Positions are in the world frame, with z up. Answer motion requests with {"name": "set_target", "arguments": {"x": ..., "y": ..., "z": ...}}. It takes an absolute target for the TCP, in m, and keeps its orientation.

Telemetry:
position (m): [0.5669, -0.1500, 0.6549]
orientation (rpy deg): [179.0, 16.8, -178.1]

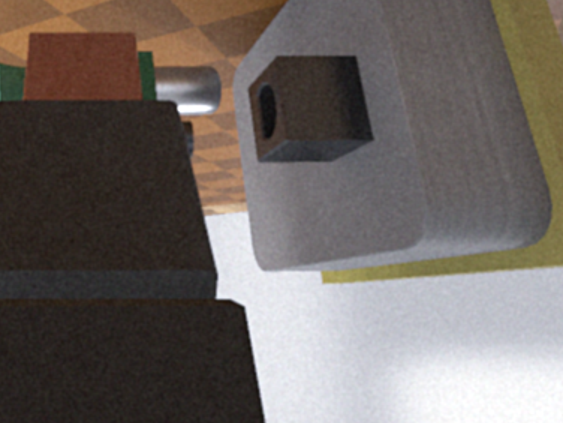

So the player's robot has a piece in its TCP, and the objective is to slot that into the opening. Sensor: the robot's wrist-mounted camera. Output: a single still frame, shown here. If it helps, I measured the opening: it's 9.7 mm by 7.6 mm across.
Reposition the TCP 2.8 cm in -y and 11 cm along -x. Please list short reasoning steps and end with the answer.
Now at [0.5669, -0.1500, 0.6549]
Move by [-0.1100, -0.0280, 0.0000]
x: 0.5669 - 0.1100 = 0.4569
y: -0.1500 - 0.0280 = -0.1780
z: 0.6549 + 0.0000 = 0.6549
Answer: {"name": "set_target", "arguments": {"x": 0.4569, "y": -0.1780, "z": 0.6549}}
